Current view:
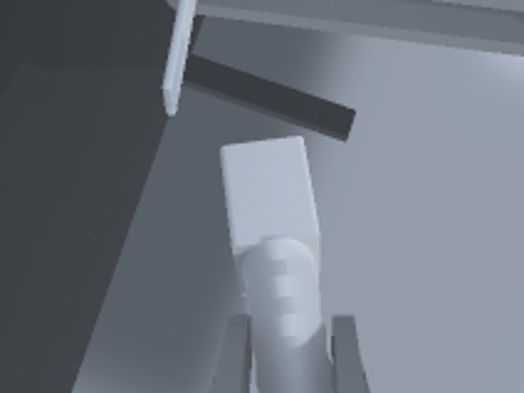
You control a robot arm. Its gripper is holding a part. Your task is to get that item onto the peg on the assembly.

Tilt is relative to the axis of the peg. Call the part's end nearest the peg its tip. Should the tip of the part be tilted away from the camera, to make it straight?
No
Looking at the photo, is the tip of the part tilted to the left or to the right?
To the left.
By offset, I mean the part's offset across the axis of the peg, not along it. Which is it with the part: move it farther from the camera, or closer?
Move it farther from the camera, 6.7 mm.
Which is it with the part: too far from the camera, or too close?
Too close to the camera, 6.7 mm.
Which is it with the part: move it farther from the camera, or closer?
Move it farther from the camera, 6.7 mm.
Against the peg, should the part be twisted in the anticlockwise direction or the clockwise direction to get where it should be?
clockwise
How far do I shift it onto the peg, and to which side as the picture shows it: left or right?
17.7 mm to the left
